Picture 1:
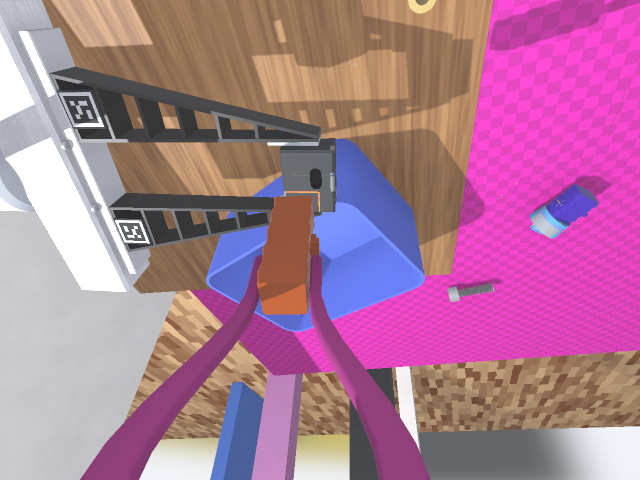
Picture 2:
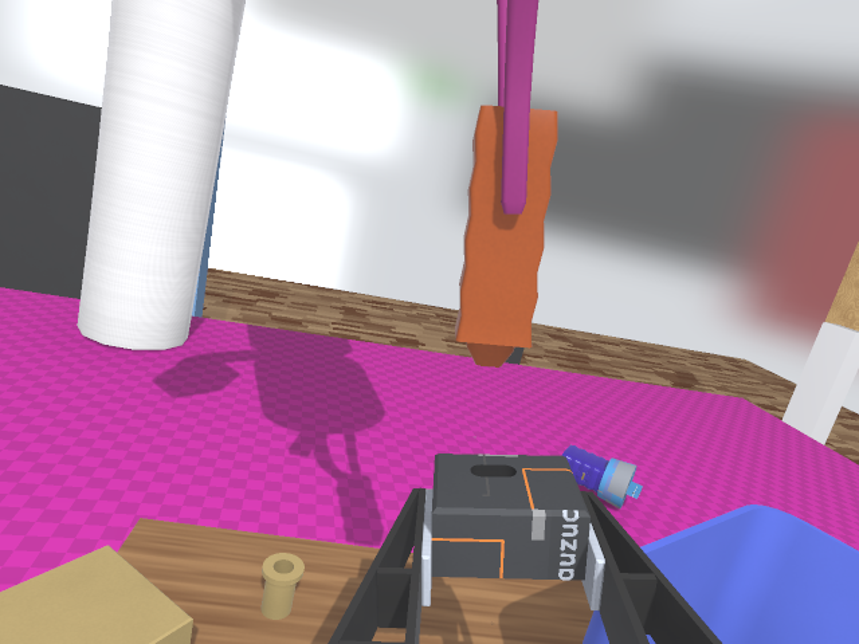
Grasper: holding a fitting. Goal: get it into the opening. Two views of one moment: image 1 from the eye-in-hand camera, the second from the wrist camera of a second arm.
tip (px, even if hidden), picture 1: [295, 203]
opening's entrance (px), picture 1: [315, 178]
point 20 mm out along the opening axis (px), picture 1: [311, 200]
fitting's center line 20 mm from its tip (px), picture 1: [291, 235]
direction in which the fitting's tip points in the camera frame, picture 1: [0.00, -0.63, 0.77]
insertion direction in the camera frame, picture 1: [0.07, -0.57, 0.82]
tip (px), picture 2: [488, 364]
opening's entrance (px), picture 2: [493, 470]
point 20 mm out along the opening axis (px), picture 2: [496, 388]
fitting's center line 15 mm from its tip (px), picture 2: [496, 292]
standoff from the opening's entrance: 27.3 mm
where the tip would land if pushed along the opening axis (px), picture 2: [484, 482]
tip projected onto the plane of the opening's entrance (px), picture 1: [304, 174]

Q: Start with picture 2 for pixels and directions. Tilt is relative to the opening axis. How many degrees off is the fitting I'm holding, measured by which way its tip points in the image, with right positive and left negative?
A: -4°

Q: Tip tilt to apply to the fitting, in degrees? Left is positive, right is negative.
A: -4°

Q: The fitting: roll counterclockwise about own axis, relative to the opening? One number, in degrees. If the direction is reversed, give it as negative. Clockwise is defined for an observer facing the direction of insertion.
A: 0

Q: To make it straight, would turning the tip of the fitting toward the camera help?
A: No

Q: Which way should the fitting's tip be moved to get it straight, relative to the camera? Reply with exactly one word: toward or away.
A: away

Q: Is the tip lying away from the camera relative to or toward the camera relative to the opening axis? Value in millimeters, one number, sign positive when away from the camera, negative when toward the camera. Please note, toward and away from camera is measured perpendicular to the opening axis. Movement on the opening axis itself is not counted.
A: -5.4

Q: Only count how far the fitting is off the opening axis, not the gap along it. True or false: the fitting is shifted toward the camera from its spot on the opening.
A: True

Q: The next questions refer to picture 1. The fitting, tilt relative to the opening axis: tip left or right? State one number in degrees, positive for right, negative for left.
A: -5

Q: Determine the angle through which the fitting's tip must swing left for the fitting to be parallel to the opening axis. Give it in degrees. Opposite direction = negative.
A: -5
